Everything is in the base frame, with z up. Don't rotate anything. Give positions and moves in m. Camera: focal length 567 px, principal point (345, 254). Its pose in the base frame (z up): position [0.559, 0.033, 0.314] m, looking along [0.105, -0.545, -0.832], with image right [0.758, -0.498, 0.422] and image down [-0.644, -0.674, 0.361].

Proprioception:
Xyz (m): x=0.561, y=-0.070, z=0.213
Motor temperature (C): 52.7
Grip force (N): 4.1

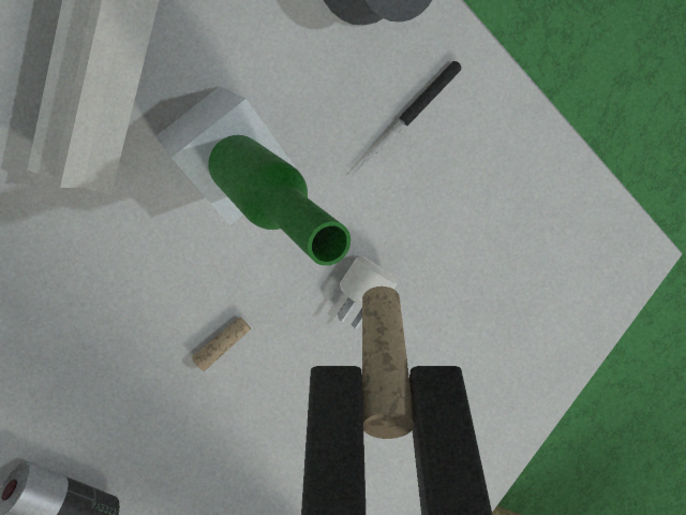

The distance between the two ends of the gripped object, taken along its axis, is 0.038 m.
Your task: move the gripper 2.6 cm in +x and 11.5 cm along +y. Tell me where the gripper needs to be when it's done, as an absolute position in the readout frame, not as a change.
x=0.587, y=0.045, z=0.213
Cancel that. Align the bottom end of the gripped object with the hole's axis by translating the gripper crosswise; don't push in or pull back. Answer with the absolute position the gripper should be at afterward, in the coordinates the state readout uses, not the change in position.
x=0.562, y=-0.065, z=0.213
